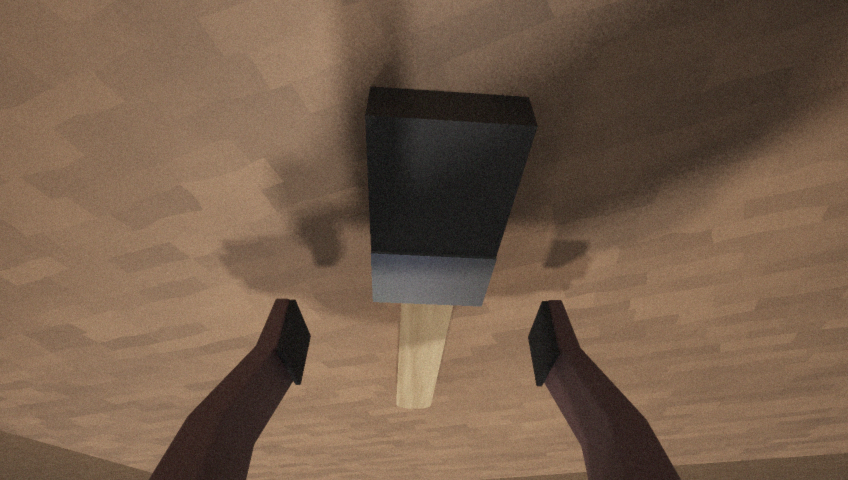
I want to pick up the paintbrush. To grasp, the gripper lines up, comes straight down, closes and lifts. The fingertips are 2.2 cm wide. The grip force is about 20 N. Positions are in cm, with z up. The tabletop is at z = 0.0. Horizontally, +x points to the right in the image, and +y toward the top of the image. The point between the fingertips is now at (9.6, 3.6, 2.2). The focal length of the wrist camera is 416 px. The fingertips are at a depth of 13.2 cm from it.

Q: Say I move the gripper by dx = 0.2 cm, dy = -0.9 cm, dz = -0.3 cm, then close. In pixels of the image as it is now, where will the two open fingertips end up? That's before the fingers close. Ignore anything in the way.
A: (318, 324) and (534, 326)

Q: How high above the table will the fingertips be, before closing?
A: 1.9 cm

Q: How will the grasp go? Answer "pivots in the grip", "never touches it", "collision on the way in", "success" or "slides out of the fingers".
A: never touches it

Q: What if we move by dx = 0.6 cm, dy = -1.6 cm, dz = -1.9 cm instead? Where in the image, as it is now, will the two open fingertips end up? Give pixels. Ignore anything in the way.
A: (340, 295) and (534, 296)
